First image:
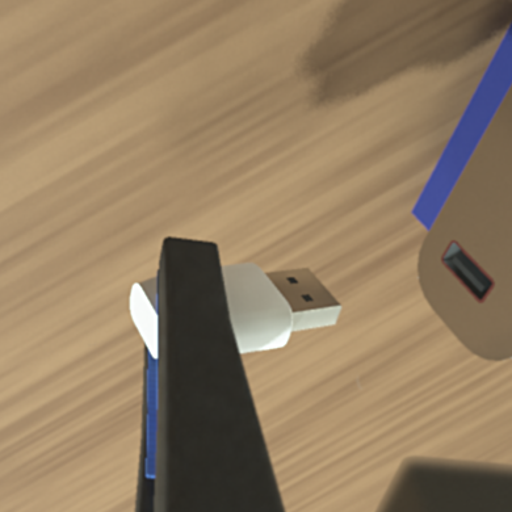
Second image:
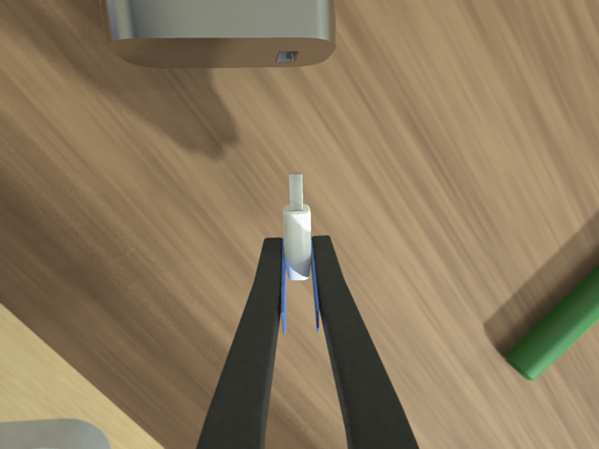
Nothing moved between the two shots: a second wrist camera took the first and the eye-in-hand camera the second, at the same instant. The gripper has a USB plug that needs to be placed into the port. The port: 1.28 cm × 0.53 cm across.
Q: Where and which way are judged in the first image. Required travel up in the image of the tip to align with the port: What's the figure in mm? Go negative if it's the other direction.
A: 0

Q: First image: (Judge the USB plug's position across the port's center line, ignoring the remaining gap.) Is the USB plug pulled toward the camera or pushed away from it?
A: pushed

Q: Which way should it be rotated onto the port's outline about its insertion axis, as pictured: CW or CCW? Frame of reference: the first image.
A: CW

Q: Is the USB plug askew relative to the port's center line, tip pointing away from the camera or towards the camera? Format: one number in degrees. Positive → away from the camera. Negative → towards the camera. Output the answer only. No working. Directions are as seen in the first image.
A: 1
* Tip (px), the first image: [321, 295]
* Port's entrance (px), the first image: [466, 271]
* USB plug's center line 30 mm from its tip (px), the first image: [177, 315]
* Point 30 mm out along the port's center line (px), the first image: [351, 288]
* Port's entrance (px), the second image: [286, 57]
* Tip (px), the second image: [295, 173]
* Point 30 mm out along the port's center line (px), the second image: [291, 155]
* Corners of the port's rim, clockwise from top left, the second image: [279, 51], [297, 51], [293, 62], [277, 62]
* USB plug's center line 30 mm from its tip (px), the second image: [297, 257]
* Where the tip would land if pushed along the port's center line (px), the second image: [290, 57]
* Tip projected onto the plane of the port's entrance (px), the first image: [462, 273]
